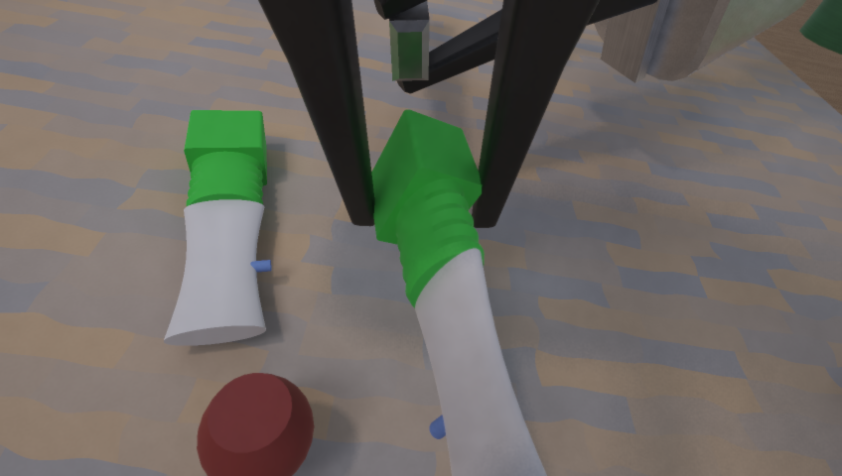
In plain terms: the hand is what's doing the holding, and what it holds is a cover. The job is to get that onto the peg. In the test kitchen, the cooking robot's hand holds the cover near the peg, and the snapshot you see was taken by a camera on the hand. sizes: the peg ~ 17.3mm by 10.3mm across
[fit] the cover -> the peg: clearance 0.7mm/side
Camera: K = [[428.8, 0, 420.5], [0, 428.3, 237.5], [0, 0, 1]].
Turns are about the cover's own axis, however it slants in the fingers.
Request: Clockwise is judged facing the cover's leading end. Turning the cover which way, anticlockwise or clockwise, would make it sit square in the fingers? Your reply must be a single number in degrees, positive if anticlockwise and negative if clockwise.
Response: -27
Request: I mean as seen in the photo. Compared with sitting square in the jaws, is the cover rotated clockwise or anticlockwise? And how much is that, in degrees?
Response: 27 degrees clockwise
